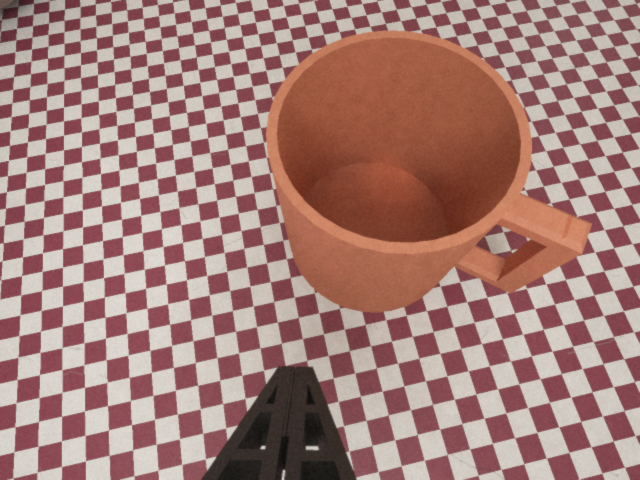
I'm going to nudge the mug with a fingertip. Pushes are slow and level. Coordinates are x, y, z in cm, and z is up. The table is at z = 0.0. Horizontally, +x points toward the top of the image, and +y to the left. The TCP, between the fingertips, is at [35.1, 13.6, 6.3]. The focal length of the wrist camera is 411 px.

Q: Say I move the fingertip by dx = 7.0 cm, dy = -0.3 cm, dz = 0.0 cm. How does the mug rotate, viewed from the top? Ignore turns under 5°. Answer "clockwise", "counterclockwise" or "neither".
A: clockwise

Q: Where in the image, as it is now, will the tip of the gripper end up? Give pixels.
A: [308, 189]

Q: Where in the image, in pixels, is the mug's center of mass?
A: [390, 205]
